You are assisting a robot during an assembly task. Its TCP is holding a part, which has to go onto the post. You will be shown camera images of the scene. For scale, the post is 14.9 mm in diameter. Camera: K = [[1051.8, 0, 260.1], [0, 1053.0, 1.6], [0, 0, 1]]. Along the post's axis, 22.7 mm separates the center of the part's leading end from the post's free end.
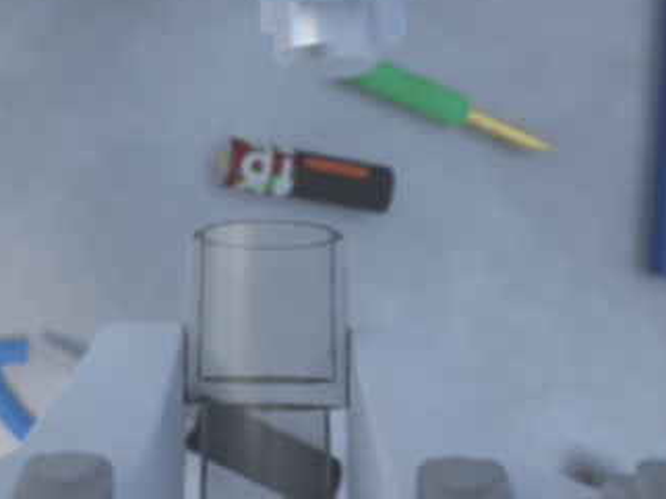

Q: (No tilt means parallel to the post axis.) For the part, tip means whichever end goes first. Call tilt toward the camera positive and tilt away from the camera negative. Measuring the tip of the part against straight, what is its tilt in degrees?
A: -5°

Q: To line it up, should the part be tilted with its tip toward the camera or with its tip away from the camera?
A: Tilt it 5° with its tip toward the camera.

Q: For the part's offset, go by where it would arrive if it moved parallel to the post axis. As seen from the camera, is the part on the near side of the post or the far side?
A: near

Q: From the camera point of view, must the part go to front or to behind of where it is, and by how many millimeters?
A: To behind, 7 mm

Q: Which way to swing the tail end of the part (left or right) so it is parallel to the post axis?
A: Right

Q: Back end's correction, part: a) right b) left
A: a

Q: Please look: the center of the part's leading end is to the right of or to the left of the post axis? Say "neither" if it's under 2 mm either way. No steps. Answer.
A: Left

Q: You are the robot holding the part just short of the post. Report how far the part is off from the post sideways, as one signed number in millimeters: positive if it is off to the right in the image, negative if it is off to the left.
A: -9 mm

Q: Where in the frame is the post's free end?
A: (329, 68)

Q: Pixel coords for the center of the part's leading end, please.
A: (267, 235)

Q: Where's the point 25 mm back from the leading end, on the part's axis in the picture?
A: (265, 458)

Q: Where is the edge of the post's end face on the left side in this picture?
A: (285, 69)

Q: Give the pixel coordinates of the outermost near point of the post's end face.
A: (330, 56)

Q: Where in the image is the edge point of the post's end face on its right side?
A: (373, 66)

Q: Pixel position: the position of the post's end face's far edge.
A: (328, 78)

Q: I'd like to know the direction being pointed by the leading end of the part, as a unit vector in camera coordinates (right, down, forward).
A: [0.01, -0.92, 0.39]

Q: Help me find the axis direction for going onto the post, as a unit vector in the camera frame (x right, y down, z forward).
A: [-0.02, -0.95, 0.31]

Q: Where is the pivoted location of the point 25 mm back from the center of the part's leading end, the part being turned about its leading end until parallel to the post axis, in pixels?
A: (272, 457)

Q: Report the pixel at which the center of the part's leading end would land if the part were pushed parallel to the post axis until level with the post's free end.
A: (264, 56)
